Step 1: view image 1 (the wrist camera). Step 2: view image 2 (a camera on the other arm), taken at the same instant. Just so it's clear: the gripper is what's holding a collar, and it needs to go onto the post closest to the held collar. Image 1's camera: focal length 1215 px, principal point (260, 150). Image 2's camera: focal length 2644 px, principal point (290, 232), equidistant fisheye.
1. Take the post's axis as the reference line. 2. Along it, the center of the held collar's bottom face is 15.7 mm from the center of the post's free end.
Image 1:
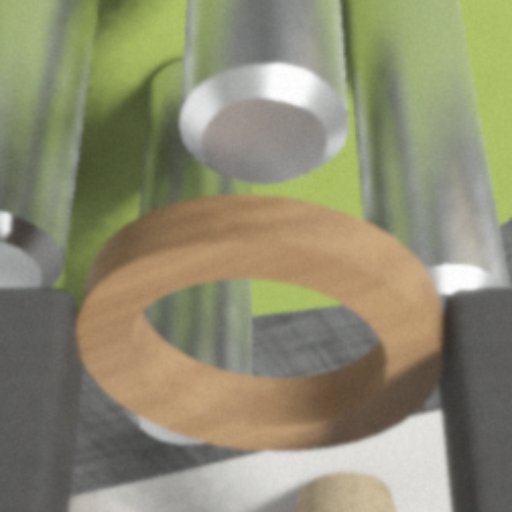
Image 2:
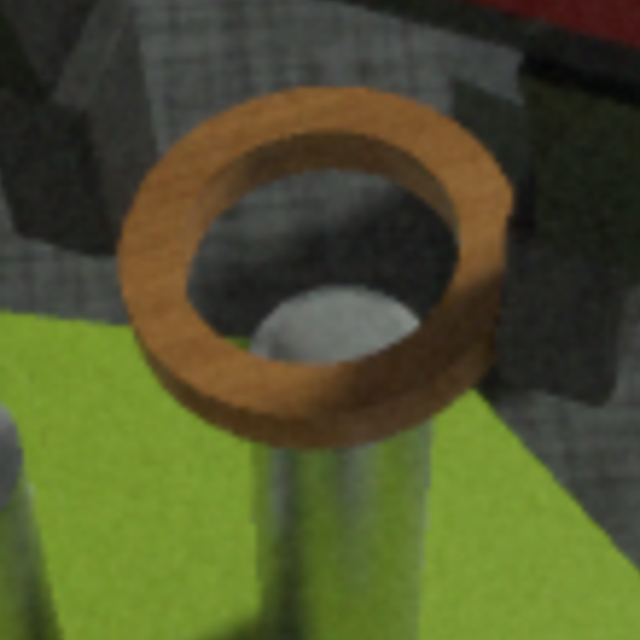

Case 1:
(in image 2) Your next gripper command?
Tilt the collar's tail end 5 degrees right, pivoting on its leading end. Shift the collar 3.3 mm away from the camera. Then push it straight on.
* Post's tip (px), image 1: (264, 142)
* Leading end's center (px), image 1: (263, 308)
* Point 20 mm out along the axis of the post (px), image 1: (265, 326)
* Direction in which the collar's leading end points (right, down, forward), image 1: [0.09, -0.72, 0.68]
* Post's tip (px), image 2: (341, 353)
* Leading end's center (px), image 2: (324, 282)
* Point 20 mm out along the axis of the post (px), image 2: (343, 213)
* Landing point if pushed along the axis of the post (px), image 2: (324, 389)
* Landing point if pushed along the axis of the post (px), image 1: (262, 169)
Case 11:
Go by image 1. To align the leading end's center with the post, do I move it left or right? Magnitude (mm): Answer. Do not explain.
Right, 0.2 mm
